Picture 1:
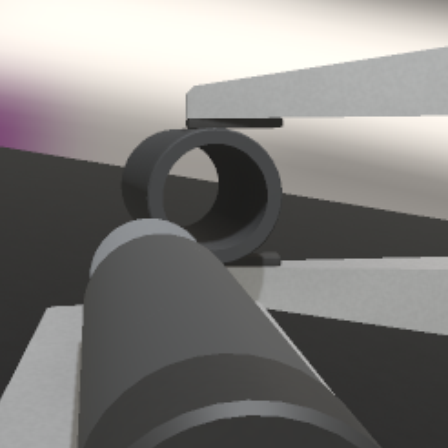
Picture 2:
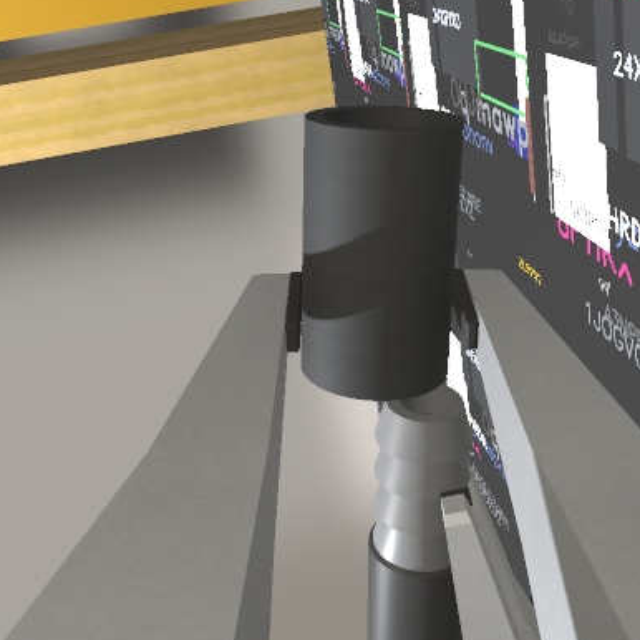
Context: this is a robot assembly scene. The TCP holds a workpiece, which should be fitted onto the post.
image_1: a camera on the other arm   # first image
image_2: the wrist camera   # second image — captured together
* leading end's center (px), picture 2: (373, 367)
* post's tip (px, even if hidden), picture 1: (146, 269)
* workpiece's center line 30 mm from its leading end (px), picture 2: (381, 178)
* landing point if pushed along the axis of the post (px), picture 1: (226, 205)
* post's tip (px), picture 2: (424, 400)
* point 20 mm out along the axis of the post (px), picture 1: (139, 249)
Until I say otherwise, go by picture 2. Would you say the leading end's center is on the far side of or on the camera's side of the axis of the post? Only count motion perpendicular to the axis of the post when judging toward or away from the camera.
camera's side
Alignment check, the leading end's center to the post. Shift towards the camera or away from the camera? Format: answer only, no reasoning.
away
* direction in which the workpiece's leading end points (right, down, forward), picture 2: [-0.02, 0.96, 0.28]
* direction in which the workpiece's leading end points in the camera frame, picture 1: [0.09, 0.11, -0.99]
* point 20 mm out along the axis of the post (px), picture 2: (428, 295)
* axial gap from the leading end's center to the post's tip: 13.4 mm
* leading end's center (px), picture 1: (215, 197)
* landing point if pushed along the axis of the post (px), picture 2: (372, 441)
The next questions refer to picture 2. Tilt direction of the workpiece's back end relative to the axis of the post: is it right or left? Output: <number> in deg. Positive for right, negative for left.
1
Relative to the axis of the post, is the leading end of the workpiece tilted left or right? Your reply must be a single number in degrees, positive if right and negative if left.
-1
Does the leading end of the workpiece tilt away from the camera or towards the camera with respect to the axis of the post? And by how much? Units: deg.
towards, 5°
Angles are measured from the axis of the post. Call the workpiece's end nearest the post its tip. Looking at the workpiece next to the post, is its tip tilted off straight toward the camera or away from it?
Its tip is tilted off toward the camera.
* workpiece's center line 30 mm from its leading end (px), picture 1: (183, 187)
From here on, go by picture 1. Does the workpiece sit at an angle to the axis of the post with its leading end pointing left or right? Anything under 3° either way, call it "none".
right
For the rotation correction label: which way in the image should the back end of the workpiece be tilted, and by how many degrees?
Right, 4°
